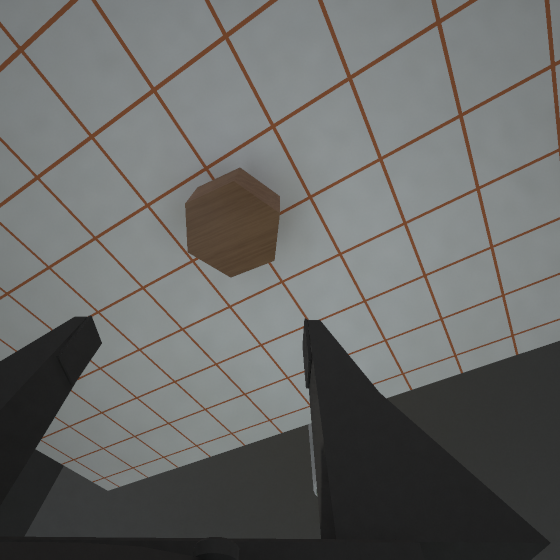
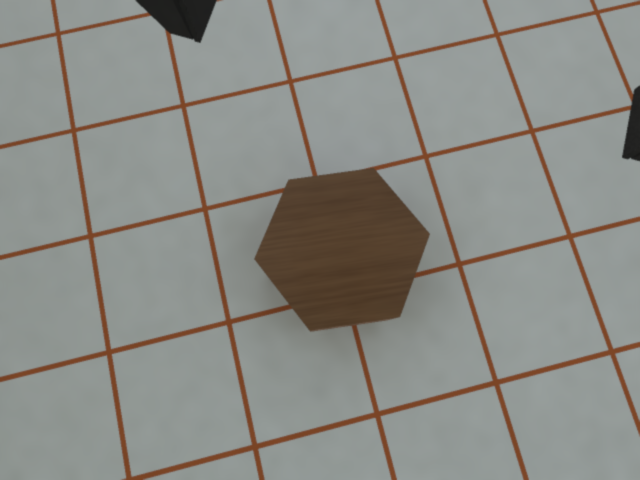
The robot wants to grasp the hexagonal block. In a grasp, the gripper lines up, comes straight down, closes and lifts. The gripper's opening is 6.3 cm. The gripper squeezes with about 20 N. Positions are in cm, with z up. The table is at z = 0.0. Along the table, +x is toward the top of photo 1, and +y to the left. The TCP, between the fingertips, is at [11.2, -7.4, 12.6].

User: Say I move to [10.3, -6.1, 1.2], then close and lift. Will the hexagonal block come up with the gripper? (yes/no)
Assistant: no

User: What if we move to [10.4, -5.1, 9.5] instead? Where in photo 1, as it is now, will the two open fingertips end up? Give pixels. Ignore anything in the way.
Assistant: [82, 294] and [239, 296]

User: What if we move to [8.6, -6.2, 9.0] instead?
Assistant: [127, 320] and [268, 322]
